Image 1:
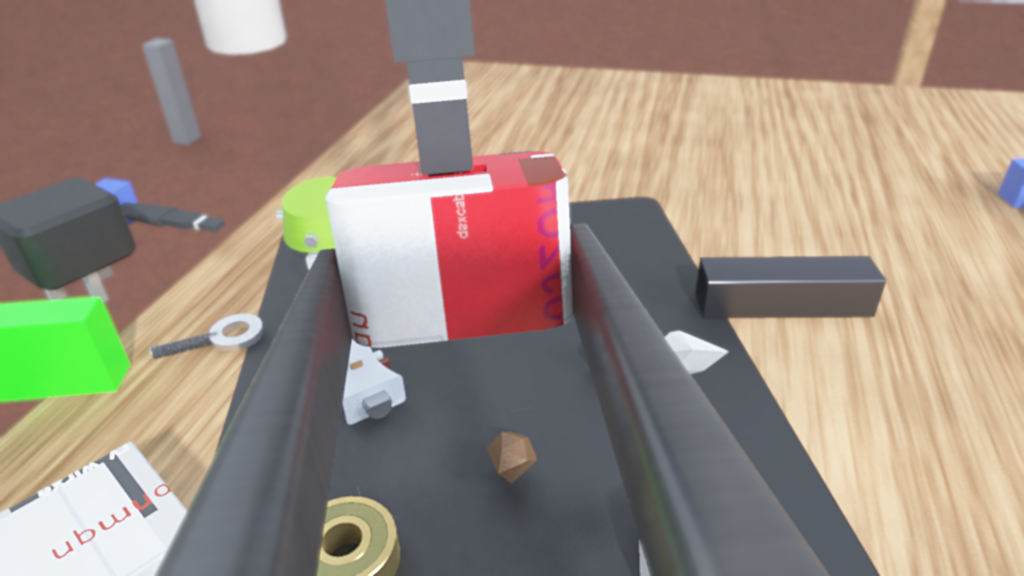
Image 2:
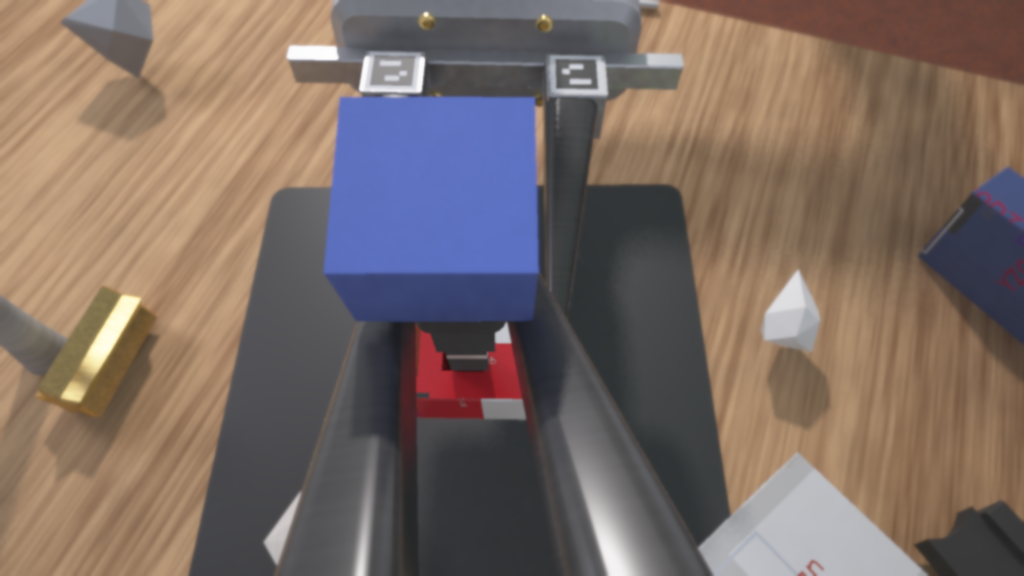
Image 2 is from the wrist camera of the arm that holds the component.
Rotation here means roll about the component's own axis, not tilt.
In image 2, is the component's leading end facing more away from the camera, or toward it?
Away
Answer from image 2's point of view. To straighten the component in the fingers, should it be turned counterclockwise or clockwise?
Counterclockwise
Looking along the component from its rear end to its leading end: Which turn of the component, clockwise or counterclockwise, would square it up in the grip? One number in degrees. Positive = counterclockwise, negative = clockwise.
+8.3
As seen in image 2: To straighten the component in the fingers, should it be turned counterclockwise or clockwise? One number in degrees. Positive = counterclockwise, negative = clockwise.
+8.3
